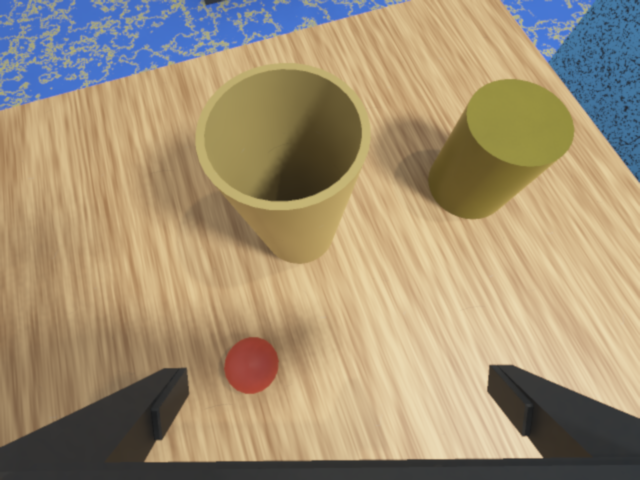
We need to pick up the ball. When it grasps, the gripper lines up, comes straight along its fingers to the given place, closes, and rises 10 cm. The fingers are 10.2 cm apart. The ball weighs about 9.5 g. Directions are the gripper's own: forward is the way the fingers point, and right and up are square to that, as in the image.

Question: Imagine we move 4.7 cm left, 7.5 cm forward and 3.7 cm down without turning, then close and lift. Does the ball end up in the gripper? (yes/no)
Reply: yes

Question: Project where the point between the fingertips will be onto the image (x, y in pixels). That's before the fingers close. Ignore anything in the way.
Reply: (249, 362)
